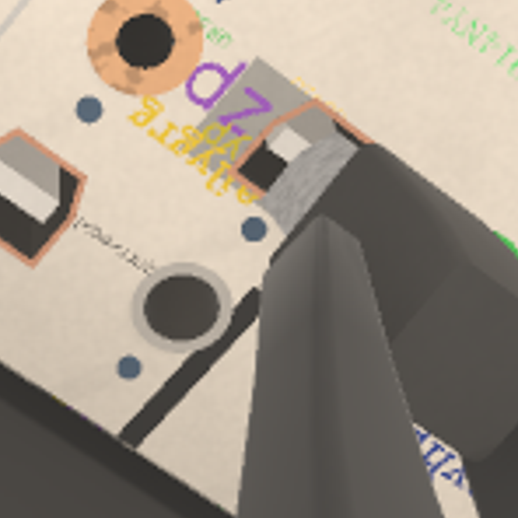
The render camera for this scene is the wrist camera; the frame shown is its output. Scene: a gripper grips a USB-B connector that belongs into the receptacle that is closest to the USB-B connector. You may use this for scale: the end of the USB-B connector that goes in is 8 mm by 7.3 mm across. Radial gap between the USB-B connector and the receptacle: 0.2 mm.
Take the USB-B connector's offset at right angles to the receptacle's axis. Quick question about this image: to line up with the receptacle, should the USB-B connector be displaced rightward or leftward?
It should be displaced leftward.
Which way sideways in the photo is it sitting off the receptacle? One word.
right
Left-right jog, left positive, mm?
1 mm
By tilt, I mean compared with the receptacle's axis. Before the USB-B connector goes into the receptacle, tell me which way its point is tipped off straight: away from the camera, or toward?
Away
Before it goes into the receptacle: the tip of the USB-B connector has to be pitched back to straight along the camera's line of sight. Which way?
Toward the lens
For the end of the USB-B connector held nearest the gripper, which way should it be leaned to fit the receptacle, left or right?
left
